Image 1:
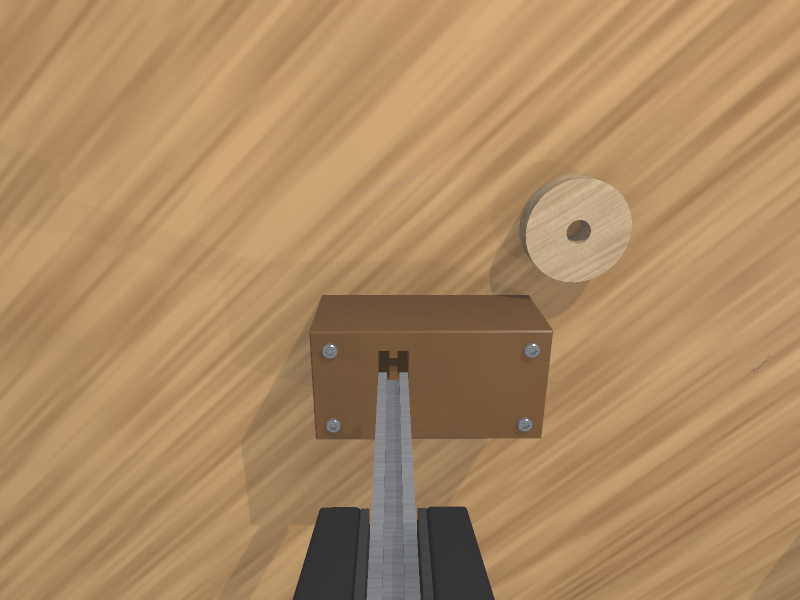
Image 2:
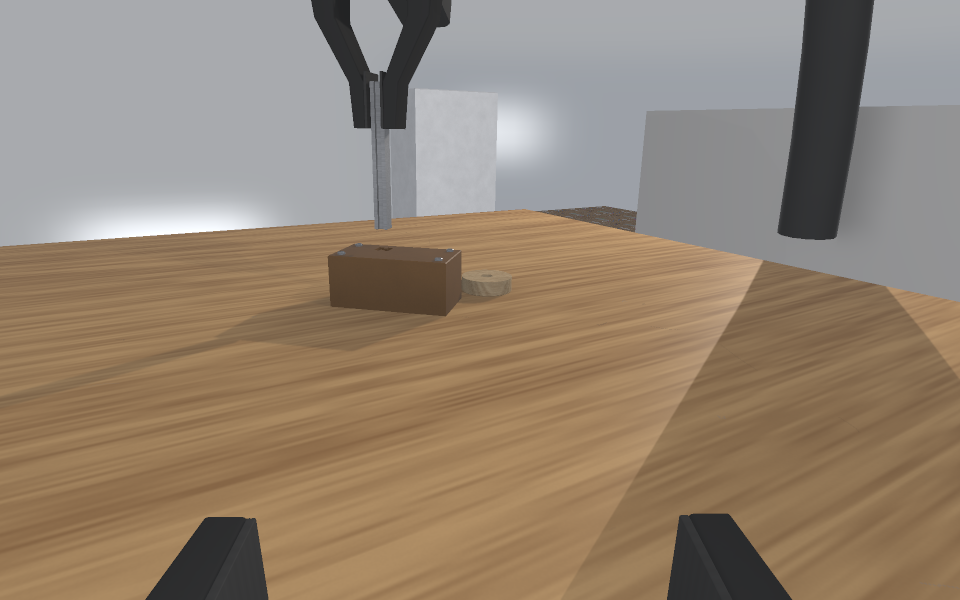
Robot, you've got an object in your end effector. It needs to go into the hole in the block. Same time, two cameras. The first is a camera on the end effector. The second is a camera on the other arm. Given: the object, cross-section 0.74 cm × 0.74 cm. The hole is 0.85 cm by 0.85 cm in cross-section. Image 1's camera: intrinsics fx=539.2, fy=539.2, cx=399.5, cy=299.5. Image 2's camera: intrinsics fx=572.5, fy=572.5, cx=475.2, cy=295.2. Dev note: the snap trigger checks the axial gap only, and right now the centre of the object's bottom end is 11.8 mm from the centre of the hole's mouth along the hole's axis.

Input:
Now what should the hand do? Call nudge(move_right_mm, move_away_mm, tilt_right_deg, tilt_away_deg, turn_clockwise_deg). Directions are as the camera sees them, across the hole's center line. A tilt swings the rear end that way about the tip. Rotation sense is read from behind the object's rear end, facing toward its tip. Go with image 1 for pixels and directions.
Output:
nudge(0.1, 0.3, 0, 0, 0)
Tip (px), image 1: (393, 384)
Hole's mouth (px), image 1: (393, 364)
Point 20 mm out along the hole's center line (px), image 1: (393, 402)
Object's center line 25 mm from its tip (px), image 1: (393, 443)
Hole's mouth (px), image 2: (383, 249)
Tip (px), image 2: (383, 228)
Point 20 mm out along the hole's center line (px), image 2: (382, 214)
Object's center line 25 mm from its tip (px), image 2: (381, 183)
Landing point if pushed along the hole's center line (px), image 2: (383, 248)
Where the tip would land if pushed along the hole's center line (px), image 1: (393, 363)
